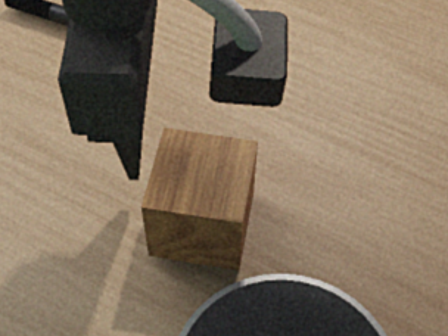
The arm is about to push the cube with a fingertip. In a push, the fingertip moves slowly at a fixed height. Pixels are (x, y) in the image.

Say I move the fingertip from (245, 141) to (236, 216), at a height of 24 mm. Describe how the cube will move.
It slides, and turns clockwise by about 40° (seen from above).
